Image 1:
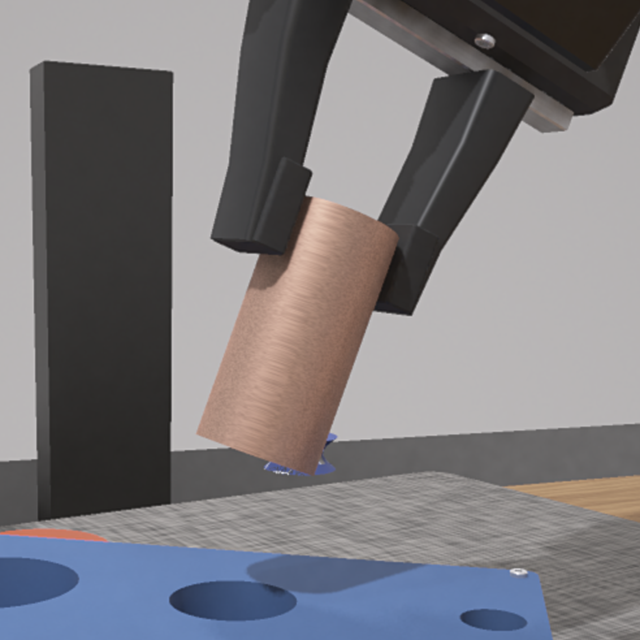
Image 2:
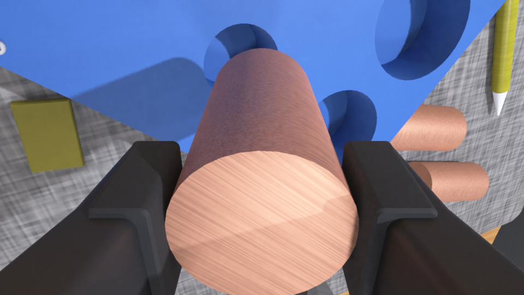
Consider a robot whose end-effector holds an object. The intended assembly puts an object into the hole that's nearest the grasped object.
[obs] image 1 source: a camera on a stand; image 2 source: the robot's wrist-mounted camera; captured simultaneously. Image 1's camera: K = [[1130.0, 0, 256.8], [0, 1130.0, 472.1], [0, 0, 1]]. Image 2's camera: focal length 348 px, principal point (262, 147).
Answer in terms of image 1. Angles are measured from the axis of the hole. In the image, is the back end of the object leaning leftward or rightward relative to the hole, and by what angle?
Rightward, 18°

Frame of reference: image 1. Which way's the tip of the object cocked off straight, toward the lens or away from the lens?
Toward

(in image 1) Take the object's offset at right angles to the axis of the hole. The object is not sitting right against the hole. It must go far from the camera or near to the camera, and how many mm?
Near to the camera, by 2.8 mm.

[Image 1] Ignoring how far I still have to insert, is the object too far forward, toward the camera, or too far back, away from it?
It's too far back.

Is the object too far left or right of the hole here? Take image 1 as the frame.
right

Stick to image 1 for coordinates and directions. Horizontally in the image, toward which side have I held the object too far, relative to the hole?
The right.
